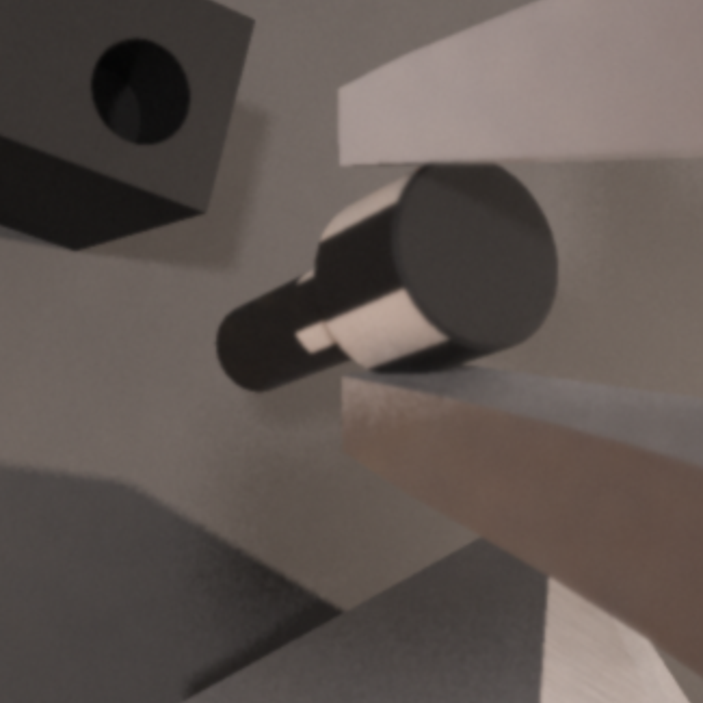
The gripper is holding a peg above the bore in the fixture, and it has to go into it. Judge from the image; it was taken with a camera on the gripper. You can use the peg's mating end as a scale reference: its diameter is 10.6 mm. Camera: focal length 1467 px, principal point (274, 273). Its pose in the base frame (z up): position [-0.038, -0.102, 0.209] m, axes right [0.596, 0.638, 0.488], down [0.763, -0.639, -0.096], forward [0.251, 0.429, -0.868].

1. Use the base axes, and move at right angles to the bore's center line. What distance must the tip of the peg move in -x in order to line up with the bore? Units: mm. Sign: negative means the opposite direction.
30.3
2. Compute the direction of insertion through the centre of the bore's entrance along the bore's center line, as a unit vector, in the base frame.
[0.00, 0.00, -1.00]
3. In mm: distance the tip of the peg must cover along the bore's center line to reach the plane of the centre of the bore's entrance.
11.8 mm
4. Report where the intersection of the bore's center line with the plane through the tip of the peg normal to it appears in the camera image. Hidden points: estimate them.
(182, 71)
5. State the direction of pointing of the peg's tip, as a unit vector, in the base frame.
[0.12, -0.09, -0.99]
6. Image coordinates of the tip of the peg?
(256, 348)
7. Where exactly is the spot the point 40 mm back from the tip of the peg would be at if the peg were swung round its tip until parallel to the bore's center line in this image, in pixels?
(457, 326)
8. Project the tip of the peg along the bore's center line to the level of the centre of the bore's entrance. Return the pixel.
(211, 353)
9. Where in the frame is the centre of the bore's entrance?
(141, 91)
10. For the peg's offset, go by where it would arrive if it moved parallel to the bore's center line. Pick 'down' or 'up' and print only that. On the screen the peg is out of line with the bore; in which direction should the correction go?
up
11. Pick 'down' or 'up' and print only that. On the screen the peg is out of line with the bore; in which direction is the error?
down
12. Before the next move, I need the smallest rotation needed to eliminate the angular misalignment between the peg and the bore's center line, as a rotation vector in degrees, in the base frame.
[5, 7, 0]
